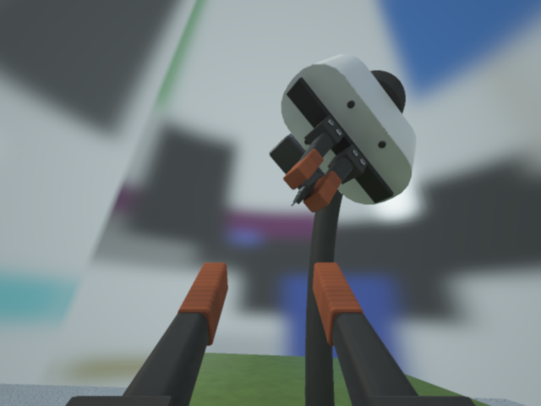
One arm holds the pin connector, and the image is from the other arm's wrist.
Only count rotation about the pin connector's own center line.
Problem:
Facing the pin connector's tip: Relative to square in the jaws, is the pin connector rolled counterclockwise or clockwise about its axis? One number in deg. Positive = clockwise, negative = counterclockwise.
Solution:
-23
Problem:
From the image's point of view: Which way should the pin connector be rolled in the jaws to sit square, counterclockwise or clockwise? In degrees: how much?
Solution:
clockwise, 23°
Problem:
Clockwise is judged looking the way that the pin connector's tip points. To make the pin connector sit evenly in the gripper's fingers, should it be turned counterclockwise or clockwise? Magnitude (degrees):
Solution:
counterclockwise, 23°
